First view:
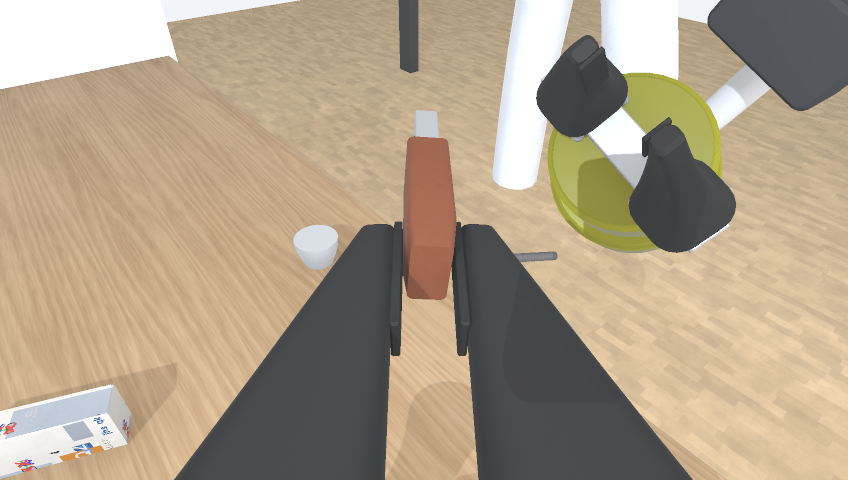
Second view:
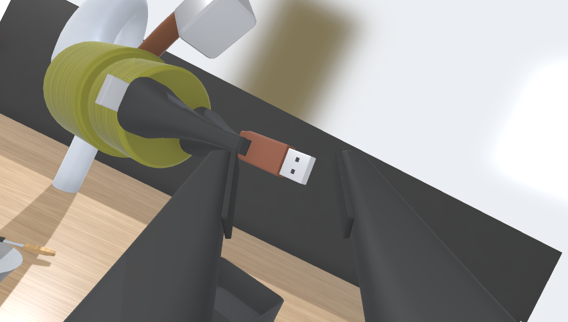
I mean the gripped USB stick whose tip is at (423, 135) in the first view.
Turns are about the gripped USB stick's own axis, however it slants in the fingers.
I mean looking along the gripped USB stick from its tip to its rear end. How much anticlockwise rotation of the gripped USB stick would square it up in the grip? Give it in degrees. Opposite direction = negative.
-4

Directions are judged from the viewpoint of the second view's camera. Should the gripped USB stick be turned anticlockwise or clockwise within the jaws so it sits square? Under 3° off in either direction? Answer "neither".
clockwise

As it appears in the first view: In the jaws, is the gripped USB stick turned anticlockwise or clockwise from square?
clockwise

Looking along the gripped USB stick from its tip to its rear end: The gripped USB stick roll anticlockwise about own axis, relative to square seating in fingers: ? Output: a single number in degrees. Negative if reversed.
+4
